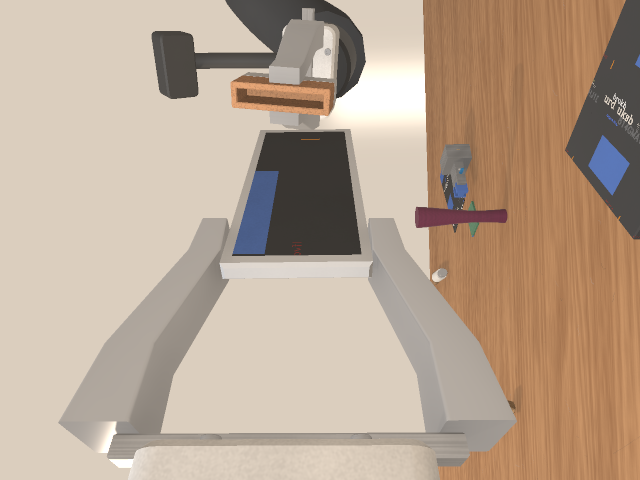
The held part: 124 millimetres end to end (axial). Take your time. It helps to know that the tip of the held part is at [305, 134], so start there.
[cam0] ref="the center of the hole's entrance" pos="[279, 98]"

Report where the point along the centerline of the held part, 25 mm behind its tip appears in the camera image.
[304, 152]
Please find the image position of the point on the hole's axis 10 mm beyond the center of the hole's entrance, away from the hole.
[275, 102]
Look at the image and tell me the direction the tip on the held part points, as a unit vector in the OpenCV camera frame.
[0.00, -0.58, 0.81]
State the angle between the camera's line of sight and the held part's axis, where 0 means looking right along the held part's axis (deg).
21
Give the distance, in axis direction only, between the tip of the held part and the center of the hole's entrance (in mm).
13
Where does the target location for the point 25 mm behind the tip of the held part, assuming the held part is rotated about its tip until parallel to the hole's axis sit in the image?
[297, 148]
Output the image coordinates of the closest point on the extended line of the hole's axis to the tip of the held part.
[274, 103]
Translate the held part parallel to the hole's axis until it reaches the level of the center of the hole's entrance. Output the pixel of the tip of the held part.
[309, 128]
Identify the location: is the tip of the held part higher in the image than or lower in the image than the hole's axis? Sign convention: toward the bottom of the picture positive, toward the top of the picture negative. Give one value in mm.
+17
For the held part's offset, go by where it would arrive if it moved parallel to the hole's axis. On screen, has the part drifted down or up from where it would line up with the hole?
Down
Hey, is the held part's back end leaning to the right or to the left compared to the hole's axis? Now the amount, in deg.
9° right
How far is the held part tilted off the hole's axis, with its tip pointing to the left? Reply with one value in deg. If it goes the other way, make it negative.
+9
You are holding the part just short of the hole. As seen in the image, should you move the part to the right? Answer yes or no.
No
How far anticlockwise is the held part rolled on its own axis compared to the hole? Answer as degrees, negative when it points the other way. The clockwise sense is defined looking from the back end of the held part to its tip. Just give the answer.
+3
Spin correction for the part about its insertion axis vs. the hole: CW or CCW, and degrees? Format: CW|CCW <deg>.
CW 3
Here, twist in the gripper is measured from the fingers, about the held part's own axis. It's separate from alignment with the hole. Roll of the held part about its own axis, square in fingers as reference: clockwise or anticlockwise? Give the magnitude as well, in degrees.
1° anticlockwise
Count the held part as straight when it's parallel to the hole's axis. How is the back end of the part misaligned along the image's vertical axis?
Tilted down
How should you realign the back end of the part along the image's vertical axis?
Tilt it up
